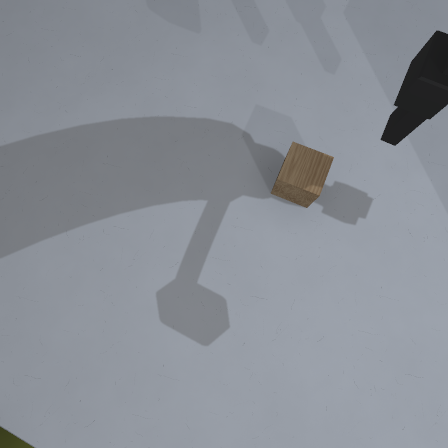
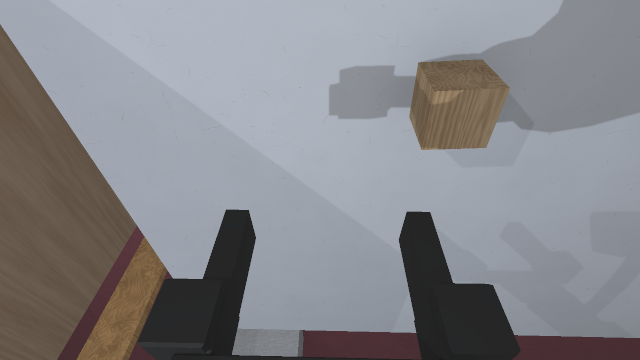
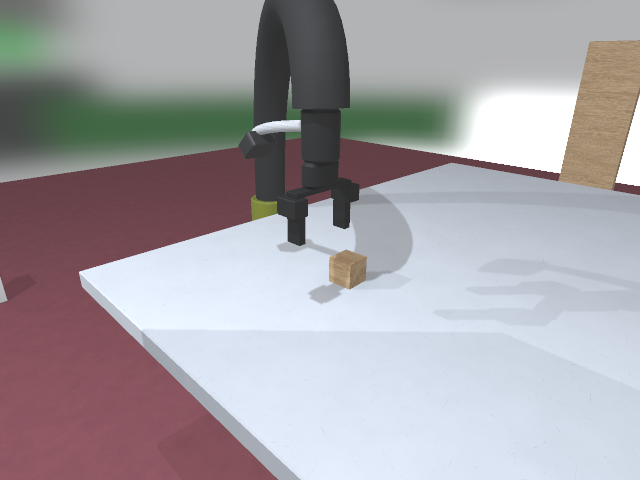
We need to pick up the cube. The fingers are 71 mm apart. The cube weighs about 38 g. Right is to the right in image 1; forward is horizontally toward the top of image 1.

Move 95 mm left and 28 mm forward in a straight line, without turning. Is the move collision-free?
Yes
